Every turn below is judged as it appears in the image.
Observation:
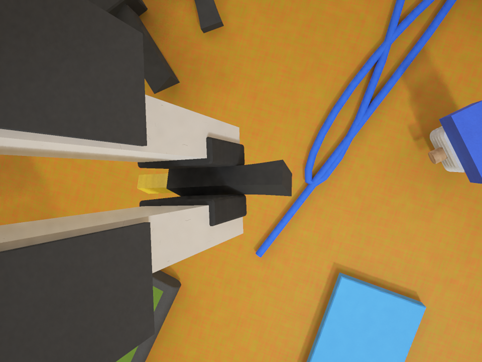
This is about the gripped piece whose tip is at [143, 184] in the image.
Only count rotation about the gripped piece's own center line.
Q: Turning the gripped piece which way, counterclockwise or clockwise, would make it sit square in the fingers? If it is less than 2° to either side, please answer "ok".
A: counterclockwise
